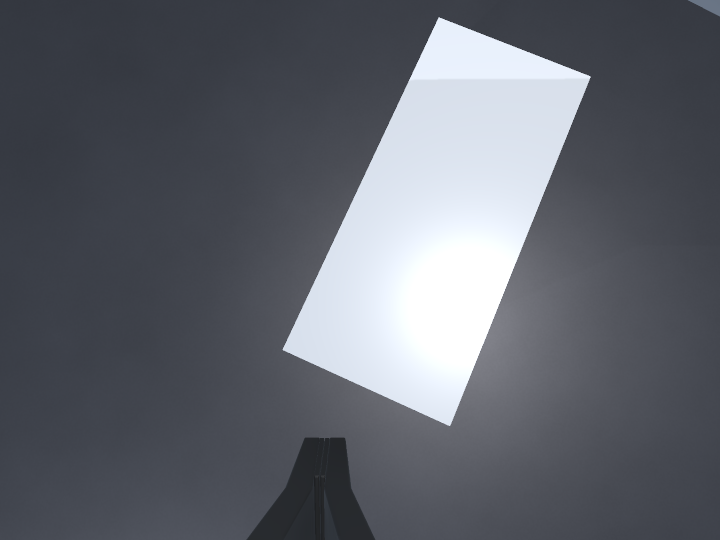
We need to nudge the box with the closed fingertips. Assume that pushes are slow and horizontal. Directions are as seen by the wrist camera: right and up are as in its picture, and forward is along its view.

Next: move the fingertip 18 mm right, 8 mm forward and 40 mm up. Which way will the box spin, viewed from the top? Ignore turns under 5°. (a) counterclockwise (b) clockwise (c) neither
c
